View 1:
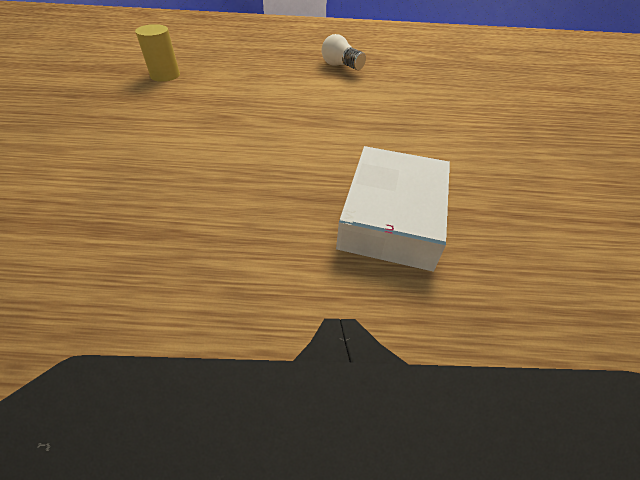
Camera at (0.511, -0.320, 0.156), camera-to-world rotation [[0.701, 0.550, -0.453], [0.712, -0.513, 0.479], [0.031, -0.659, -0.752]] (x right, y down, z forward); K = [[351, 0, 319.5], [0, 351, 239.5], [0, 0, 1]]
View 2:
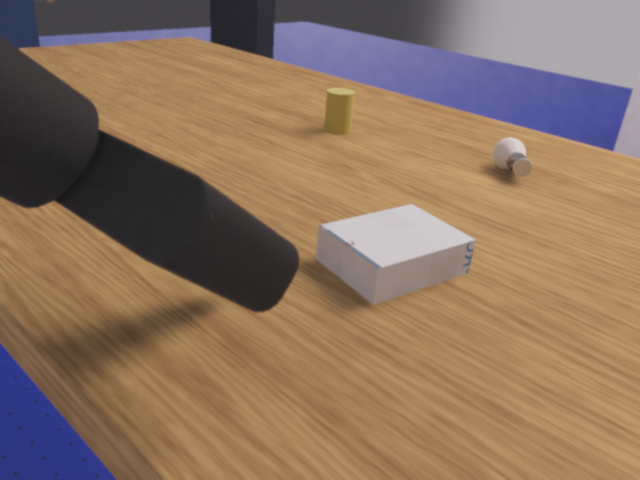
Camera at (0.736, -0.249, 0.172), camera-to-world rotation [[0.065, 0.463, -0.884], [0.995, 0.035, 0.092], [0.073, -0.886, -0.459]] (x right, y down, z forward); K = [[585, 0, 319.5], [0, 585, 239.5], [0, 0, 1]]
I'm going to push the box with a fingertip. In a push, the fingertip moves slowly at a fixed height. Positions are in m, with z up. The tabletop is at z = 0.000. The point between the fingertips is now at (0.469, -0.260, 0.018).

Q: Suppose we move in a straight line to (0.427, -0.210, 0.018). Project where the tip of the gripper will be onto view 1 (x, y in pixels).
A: (347, 217)

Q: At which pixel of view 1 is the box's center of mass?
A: (395, 203)

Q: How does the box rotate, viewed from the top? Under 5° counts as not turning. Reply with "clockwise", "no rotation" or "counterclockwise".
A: clockwise

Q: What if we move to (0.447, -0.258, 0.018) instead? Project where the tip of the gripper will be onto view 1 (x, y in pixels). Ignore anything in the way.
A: (310, 290)
